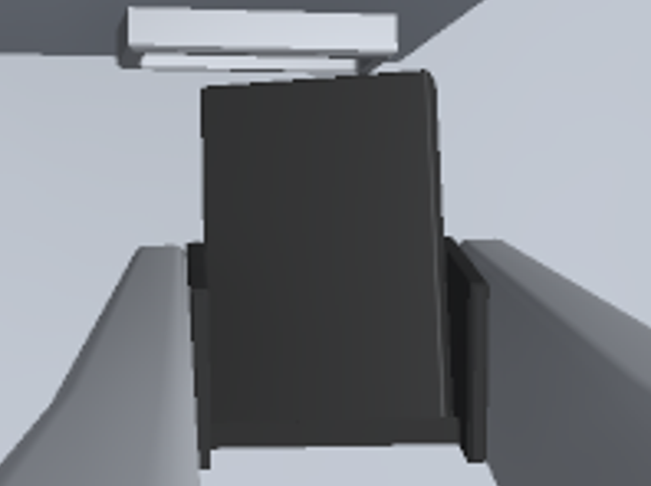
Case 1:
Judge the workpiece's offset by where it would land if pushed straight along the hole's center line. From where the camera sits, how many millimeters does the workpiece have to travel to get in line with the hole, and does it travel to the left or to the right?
5.1 mm, to the left
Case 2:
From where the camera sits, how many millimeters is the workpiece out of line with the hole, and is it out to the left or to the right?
5.1 mm, to the right
